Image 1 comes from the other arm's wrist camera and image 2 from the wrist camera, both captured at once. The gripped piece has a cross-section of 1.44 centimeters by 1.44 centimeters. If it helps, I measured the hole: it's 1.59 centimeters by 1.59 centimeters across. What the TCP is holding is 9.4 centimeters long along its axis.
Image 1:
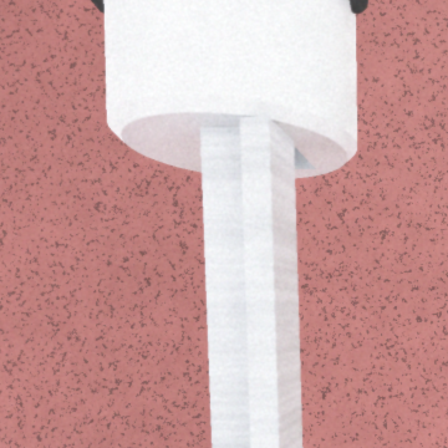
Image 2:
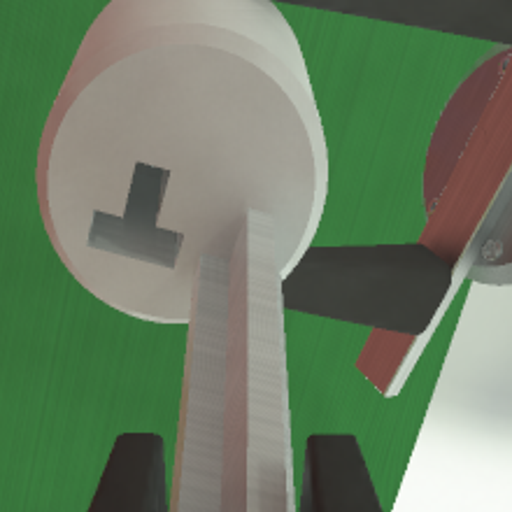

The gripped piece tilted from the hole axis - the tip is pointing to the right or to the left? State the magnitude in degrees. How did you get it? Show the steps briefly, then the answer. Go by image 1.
Tip at (243, 130)
50 mm back along its center line: (252, 394)
If it were straight, that would be at (248, 395)
The difference has a component of 3.8 px to the right
At about 5.6 px/mm, that's 3.8 / 5.6 = 0.7 mm
Its tail end leans asin(0.7 / 50) = 1° that way, so its tip points to the left
Final answer: Left, 1°

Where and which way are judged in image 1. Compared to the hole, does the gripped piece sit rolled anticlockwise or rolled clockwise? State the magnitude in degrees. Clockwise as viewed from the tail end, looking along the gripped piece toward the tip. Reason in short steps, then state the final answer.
Across its tip, its midline runs from (205, 131) to (282, 130)
Matched to the hole, that would run from (205, 131) to (282, 130)
So it's rolled about 0°
Final answer: 0°

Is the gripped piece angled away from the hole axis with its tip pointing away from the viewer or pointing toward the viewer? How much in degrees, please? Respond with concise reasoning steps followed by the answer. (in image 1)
If it were straight, the gripped piece would be seen about 72° from end-on
It's seen about 73° from end-on
Its tail end leans 73 - 72 = 1° away from the viewer, so its tip points toward the viewer
Final answer: Toward, 1°

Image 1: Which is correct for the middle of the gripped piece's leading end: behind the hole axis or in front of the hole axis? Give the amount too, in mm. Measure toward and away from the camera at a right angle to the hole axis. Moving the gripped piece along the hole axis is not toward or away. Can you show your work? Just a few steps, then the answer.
Image 1: tip at (243, 130), hole at (270, 159)
Image 2: tip at (245, 252), hole at (141, 213)
Let g be the gap along the axis, d the offset away from image 1's camera, and s the offset to the right in image 1
s ≈ -5.1 mm
In image 1 it looks -4.7 mm out along the axis: 0.96 g + 0.28 d + 0.01 s = -4.7
In image 2 it looks 18.7 mm across the axis (right is positive): -0.91 d - 0.42 s = 18.7
Solving: g = 0.5 mm, d = -18.2 mm
Final answer: In front, 18.2 mm
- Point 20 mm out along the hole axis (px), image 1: (272, 249)
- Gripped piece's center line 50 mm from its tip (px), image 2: (244, 422)
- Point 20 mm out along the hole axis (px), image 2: (132, 267)
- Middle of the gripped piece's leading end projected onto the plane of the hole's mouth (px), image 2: (245, 251)
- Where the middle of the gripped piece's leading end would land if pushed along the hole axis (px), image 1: (243, 128)
